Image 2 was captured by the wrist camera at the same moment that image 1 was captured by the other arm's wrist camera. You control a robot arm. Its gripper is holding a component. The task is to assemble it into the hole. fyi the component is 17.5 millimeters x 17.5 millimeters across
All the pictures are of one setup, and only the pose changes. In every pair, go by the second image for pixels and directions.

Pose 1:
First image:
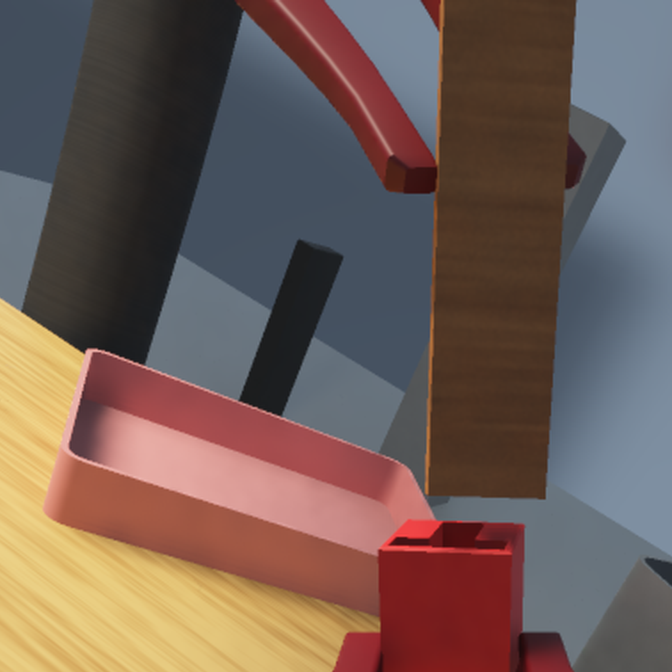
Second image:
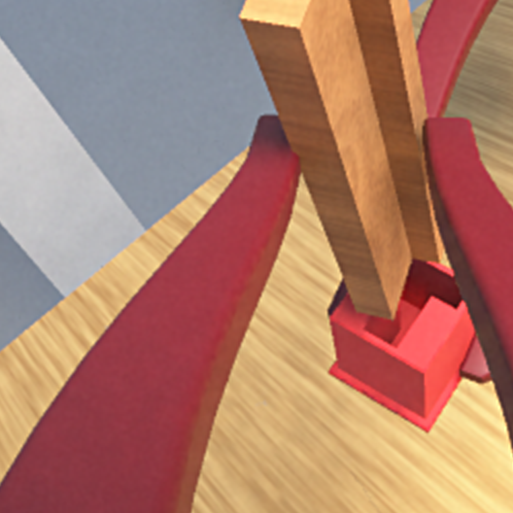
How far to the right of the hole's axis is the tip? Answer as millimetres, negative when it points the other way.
-2.8

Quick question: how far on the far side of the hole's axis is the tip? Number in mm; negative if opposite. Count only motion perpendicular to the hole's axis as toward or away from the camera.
2.7
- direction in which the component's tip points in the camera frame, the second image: [0.13, 0.48, 0.86]
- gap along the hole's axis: 6.8 mm

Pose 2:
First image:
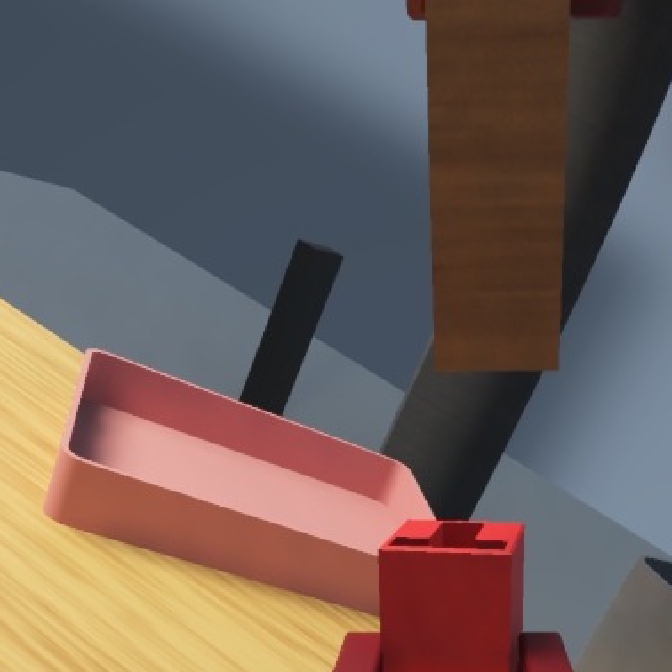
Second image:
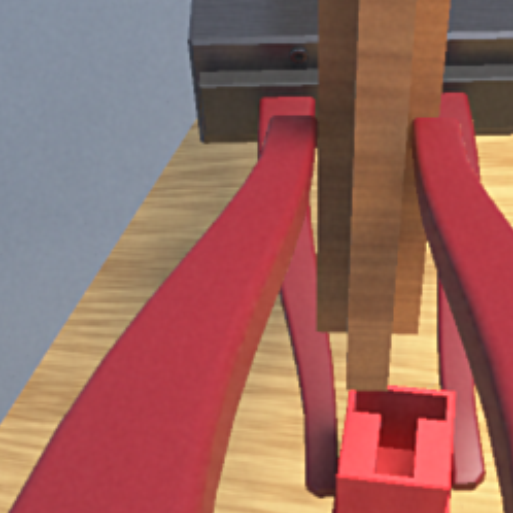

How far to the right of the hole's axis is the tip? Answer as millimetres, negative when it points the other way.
-6.4
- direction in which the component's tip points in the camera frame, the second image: [-0.04, 0.77, 0.63]
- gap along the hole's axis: 26.6 mm

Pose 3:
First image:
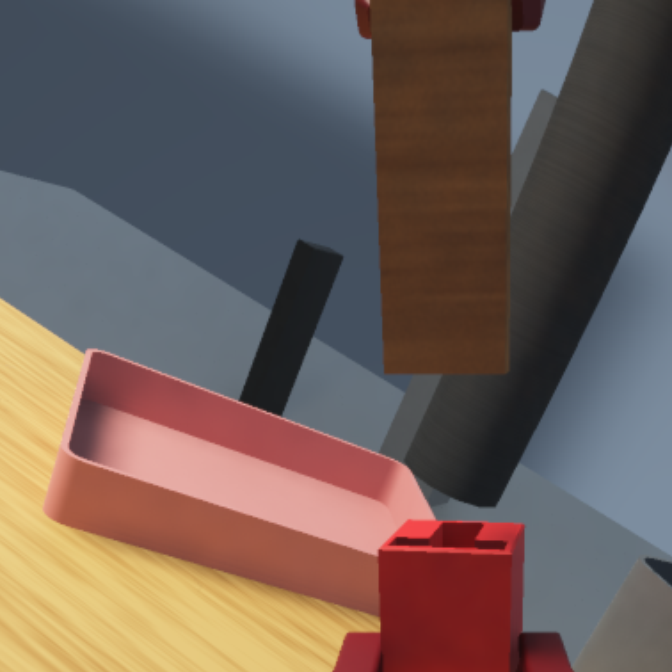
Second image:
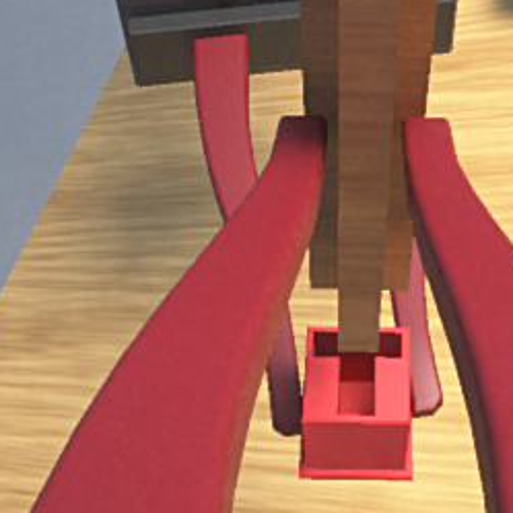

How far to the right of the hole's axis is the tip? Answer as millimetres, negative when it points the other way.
0.2

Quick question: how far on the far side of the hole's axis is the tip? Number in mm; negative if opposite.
-0.1
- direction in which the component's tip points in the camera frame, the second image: [-0.02, 0.62, 0.78]
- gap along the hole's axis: 25.2 mm

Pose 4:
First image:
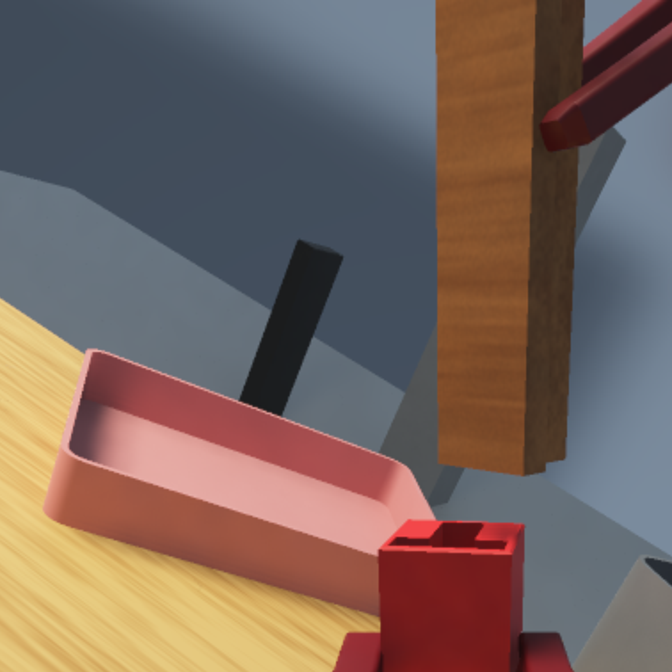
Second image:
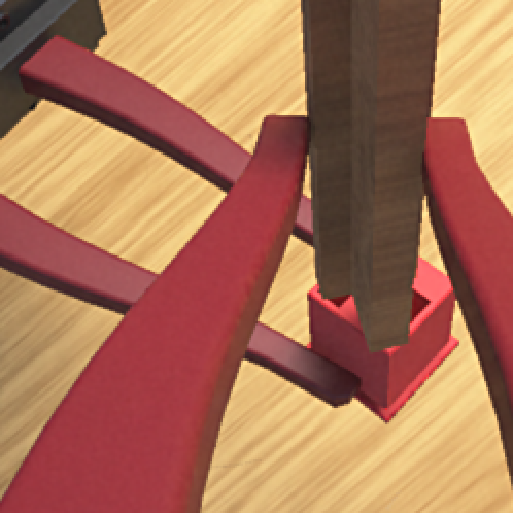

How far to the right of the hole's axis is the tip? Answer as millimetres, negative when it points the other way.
-1.3

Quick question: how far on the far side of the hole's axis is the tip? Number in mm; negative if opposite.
-10.3
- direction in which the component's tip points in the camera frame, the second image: [-0.01, 0.62, 0.79]
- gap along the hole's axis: 10.7 mm
